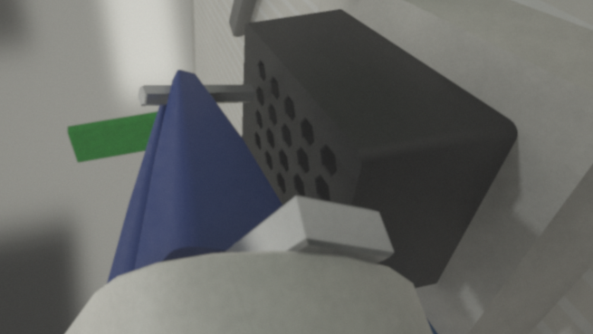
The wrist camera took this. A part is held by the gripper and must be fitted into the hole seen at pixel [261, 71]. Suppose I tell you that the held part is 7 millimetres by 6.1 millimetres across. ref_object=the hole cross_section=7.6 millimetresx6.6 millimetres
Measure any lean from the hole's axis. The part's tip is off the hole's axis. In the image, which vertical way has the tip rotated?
Down

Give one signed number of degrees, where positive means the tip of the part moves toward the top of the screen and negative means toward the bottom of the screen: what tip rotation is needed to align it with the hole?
7

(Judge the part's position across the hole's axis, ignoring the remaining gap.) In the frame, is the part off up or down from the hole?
down

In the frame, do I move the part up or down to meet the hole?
up

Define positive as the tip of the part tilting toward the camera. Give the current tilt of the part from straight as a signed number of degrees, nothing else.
-22

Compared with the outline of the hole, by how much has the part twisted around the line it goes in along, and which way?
Clockwise, 20°.

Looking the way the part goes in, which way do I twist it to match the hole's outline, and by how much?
Counterclockwise, 20°

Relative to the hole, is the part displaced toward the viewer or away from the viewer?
Away from the viewer

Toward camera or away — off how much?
6.6 mm away from the camera.
